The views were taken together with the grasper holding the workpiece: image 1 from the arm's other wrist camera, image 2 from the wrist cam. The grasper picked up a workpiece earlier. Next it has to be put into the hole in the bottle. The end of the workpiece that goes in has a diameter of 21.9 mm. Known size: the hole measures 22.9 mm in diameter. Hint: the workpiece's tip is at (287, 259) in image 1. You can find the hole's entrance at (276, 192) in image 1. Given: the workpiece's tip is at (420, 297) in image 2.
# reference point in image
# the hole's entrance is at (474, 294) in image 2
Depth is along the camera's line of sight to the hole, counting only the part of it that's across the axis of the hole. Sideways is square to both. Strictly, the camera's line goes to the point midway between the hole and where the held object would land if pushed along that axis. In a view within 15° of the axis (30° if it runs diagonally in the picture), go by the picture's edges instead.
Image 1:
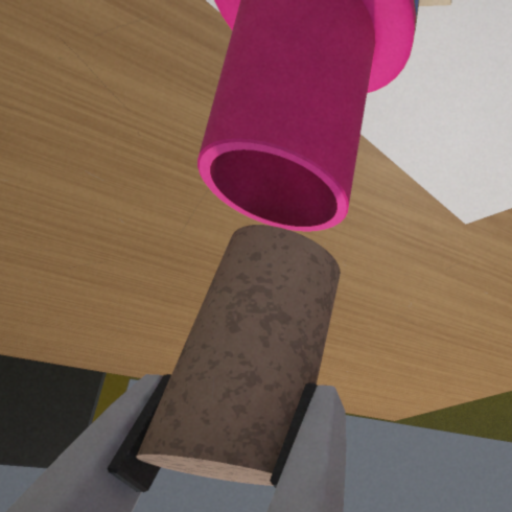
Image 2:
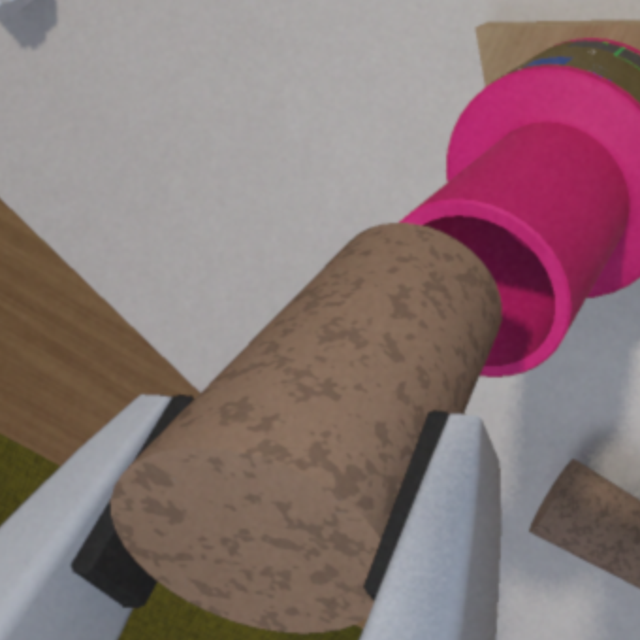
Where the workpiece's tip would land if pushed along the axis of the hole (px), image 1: (297, 208)
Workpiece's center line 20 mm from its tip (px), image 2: (356, 395)
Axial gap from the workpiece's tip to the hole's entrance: 11.7 mm
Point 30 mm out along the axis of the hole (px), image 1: (245, 338)
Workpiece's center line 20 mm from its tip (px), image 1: (258, 351)

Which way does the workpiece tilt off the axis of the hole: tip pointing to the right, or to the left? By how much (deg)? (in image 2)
6° left
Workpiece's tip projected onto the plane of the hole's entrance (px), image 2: (454, 261)

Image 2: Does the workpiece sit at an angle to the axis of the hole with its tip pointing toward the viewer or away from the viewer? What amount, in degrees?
3° toward

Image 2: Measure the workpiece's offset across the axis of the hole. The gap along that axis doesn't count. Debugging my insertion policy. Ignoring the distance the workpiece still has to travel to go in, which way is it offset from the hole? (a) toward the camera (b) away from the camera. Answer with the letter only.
a
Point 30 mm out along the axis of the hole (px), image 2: (379, 407)
